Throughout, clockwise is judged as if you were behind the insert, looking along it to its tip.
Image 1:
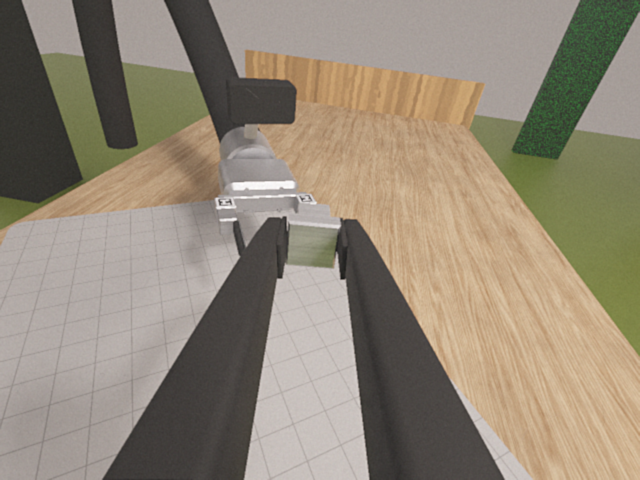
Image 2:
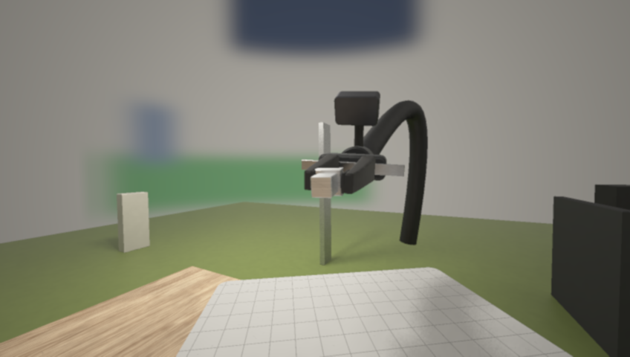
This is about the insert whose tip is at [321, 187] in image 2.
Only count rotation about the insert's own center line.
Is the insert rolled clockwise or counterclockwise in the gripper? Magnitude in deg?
clockwise, 4.3 degrees

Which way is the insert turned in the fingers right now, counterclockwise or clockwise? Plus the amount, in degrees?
clockwise, 4.3 degrees

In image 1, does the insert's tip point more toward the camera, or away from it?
away
